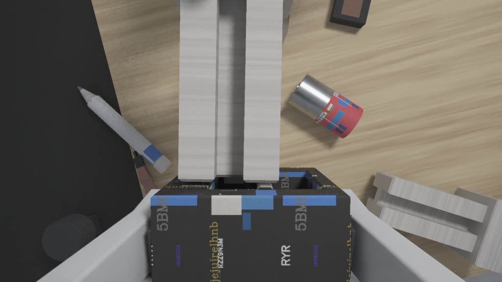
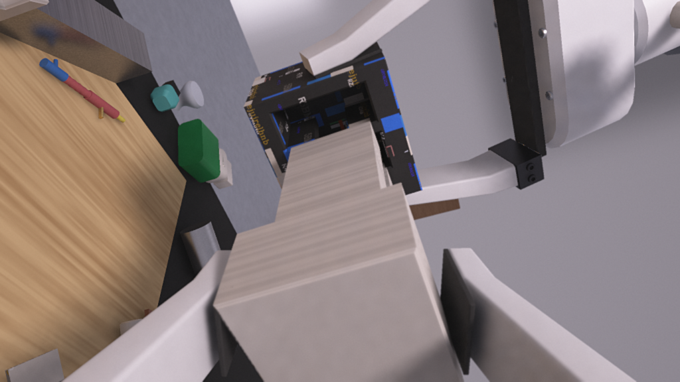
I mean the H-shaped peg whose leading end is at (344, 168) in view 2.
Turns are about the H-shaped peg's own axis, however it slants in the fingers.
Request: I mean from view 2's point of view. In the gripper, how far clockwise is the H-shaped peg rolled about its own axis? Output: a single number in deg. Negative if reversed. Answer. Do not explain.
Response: -19
